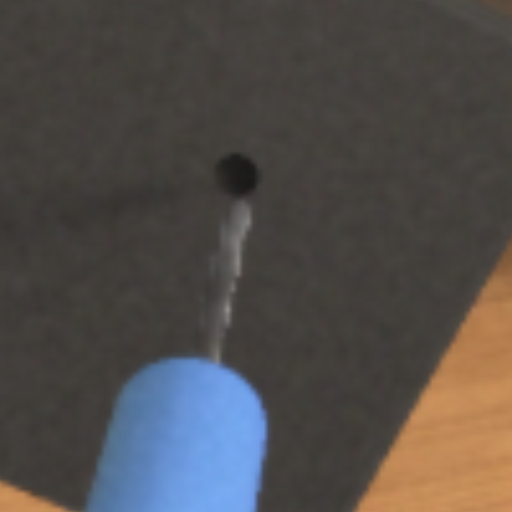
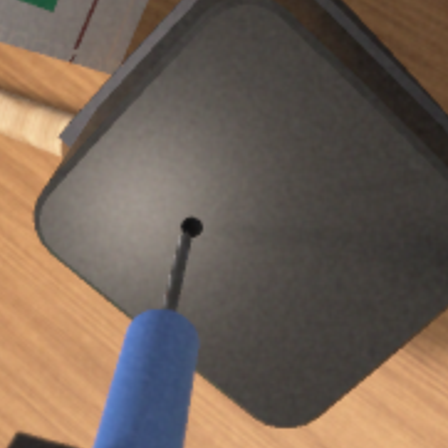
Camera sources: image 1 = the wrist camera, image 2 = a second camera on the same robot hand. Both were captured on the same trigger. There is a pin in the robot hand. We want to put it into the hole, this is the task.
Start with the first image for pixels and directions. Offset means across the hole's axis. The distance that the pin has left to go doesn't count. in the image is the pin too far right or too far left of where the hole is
too far right

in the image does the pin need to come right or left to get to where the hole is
left

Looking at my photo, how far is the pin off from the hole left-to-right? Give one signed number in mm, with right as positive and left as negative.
+0.7 mm
